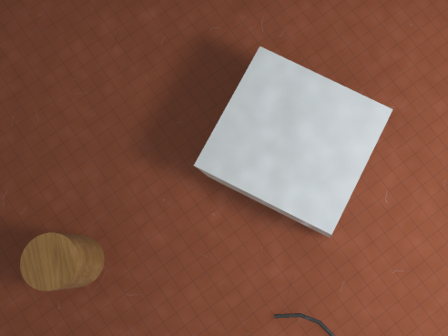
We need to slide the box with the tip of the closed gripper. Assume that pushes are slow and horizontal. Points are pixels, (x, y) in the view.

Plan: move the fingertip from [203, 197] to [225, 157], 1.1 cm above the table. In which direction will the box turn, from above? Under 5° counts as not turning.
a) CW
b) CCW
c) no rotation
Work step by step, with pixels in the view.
In the view, it goes mostly up.
The center of mass is at [295, 144]. Projected to the push's height, it's at [296, 149].
The push's line passes left of the center of mass.
Pushing up, left of the center of mass, turns it clockwise.
Answer: a
